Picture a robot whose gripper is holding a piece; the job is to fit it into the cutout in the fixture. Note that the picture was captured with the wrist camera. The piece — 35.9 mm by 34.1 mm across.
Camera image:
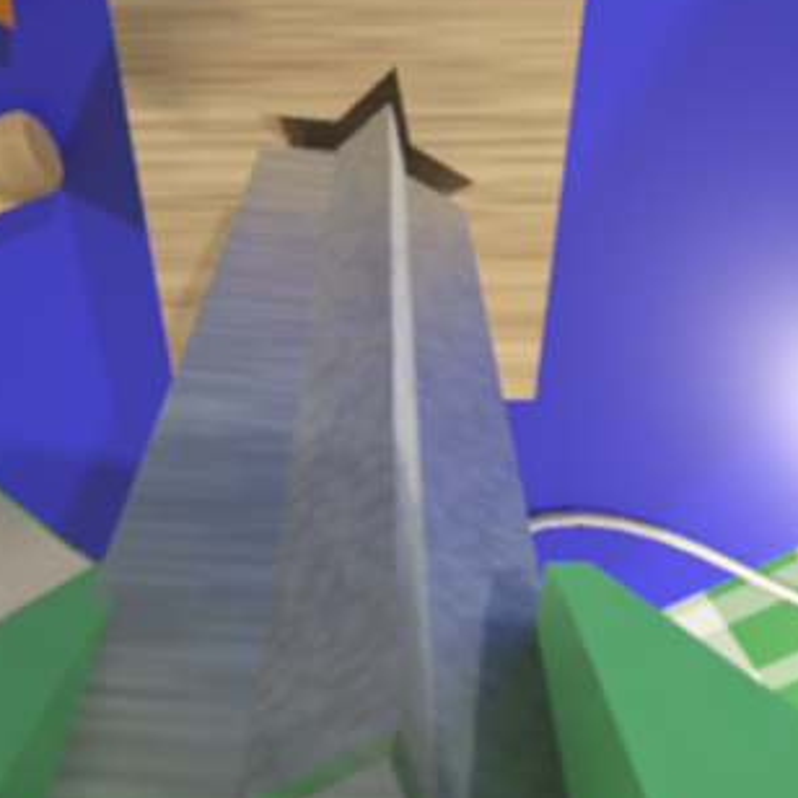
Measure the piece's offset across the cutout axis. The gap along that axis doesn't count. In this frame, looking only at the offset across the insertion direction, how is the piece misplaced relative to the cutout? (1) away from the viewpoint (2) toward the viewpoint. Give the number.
2
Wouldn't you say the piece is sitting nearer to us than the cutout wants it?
Yes
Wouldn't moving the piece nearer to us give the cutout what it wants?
No
